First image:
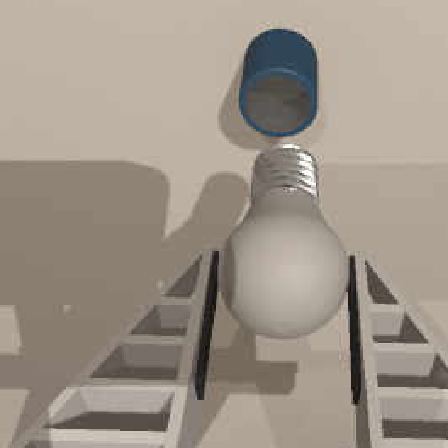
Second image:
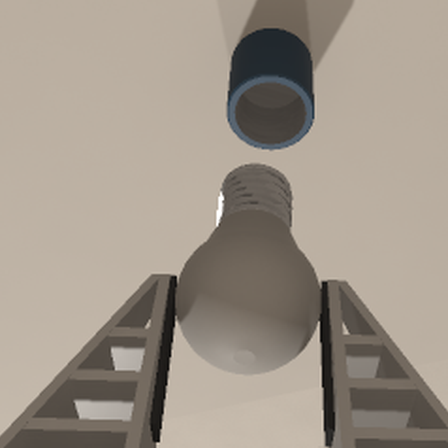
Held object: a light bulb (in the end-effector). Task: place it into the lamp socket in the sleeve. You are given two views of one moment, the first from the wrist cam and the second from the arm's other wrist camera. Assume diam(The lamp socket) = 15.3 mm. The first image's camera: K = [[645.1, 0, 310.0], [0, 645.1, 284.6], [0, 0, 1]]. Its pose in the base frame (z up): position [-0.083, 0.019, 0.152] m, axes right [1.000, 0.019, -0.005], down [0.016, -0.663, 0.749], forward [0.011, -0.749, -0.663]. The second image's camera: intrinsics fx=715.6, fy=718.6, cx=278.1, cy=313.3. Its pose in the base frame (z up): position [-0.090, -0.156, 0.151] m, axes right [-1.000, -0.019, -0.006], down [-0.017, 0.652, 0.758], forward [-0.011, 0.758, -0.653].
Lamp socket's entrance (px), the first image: (278, 105)
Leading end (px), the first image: (285, 168)
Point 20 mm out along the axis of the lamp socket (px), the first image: (274, 157)
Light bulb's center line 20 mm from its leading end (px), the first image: (284, 236)
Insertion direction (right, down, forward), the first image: [0.00, -0.75, 0.66]
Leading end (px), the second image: (256, 191)
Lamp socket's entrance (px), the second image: (270, 114)
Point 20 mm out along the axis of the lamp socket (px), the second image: (269, 173)
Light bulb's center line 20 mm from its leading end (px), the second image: (251, 263)
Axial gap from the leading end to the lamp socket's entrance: 24.6 mm
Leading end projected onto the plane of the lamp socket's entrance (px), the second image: (259, 117)
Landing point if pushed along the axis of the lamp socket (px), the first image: (288, 102)
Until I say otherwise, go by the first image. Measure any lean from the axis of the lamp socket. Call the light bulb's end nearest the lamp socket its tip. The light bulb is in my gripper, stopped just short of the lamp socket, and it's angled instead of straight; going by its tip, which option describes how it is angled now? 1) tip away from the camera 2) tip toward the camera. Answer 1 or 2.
2
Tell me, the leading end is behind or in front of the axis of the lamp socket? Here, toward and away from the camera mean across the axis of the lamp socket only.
In front
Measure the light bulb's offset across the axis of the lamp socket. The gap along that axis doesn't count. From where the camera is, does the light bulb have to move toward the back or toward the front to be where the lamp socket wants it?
back
